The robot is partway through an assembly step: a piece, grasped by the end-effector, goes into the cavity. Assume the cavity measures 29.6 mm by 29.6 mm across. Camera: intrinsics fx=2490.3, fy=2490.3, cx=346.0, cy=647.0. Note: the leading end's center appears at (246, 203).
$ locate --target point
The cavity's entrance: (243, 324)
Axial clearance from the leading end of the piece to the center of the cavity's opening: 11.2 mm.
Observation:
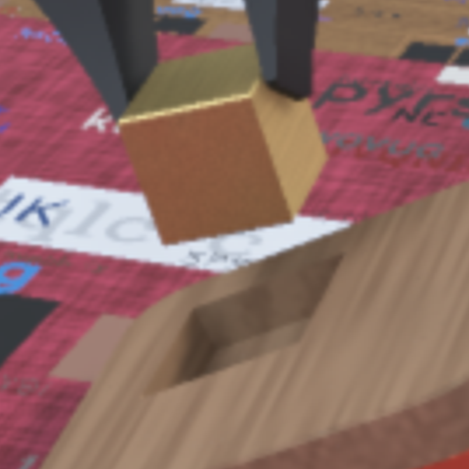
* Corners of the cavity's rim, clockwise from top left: (192, 308), (345, 251), (299, 342), (139, 399)
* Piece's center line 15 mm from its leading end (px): (217, 120)
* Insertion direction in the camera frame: [0.45, 0.77, 0.45]
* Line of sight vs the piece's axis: 69 deg
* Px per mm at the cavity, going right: 6.3
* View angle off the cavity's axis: 71 deg
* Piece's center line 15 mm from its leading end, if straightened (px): (202, 124)

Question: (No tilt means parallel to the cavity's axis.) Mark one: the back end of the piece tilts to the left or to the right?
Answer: right

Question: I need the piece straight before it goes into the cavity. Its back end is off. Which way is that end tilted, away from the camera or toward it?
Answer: Toward the camera.

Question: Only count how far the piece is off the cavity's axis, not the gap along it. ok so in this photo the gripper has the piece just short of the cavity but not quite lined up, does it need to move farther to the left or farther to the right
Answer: farther to the left

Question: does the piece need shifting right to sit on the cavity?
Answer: no

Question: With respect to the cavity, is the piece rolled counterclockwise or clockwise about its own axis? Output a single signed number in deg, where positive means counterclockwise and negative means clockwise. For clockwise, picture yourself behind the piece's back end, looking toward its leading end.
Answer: 0

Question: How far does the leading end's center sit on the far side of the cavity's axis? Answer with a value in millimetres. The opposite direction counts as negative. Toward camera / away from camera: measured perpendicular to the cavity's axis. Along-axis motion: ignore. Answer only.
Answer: 19.3

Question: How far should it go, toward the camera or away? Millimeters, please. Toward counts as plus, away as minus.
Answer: +19.3 mm
